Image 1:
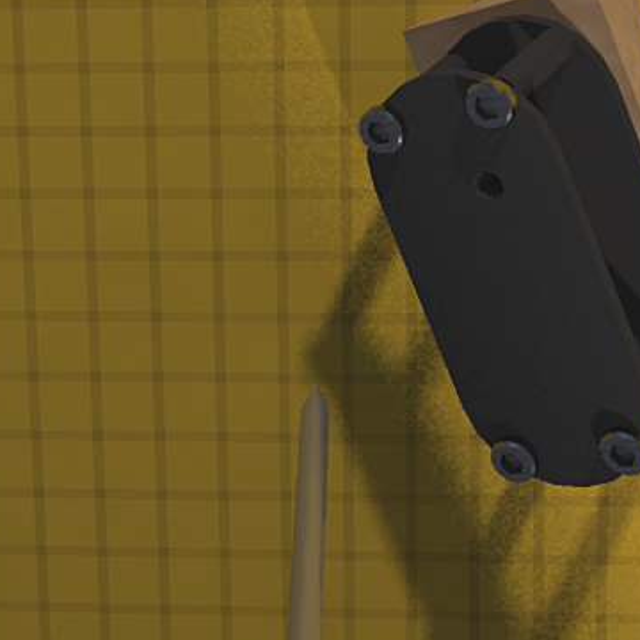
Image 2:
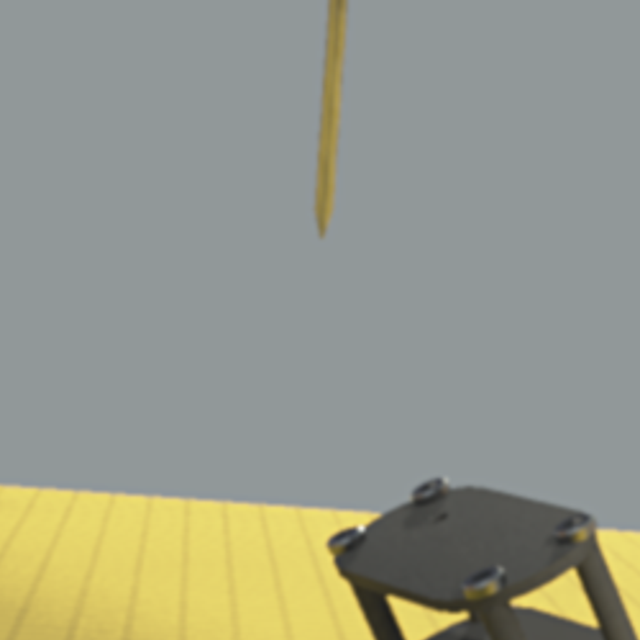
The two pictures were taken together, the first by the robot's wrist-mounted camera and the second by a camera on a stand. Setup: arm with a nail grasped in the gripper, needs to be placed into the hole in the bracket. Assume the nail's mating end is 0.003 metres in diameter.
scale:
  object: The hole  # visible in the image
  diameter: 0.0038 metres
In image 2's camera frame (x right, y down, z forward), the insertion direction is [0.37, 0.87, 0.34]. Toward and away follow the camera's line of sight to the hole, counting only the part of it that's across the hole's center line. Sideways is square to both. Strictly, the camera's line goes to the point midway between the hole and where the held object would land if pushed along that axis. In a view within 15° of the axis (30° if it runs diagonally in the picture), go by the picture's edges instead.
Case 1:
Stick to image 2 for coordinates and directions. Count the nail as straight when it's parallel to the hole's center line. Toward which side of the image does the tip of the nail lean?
Left
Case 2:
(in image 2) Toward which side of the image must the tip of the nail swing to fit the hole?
Right
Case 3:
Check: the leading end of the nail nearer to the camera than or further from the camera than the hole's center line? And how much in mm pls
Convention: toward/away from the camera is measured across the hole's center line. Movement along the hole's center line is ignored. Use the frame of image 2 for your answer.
Nearer, 2 mm
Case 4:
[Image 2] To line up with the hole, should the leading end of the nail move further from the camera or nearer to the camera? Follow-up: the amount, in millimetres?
Further, 2 mm
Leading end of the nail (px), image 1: (316, 386)
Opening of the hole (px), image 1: (488, 185)
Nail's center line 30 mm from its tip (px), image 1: (306, 582)
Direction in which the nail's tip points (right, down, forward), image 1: [0.08, -0.39, 0.92]
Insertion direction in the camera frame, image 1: [0.53, -0.33, 0.78]
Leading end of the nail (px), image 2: (321, 239)
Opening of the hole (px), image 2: (435, 519)
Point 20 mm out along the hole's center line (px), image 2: (387, 408)
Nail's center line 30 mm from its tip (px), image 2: (335, 43)
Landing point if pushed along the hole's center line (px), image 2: (443, 519)
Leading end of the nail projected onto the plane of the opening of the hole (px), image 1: (496, 199)
